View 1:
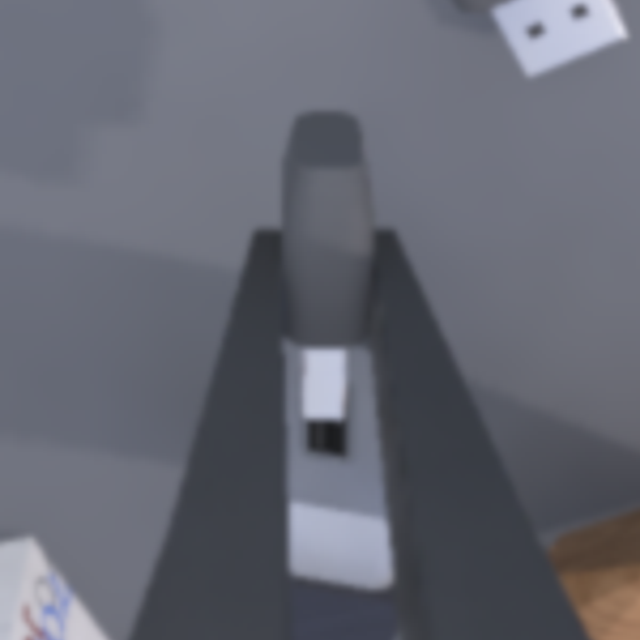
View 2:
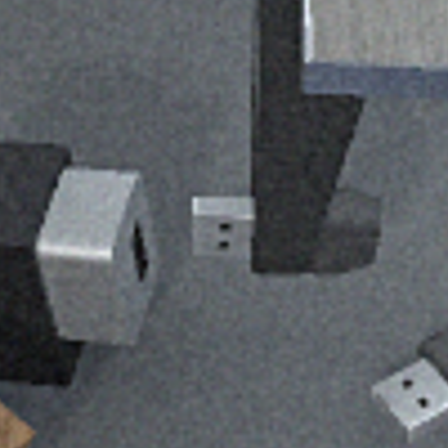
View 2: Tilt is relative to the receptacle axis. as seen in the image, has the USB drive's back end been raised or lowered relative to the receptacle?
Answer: it's been raised.

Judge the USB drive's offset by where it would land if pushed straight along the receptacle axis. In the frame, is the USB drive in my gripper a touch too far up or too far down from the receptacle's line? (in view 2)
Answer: up

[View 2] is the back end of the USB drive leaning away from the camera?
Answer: yes

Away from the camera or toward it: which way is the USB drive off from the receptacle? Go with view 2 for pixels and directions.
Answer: toward
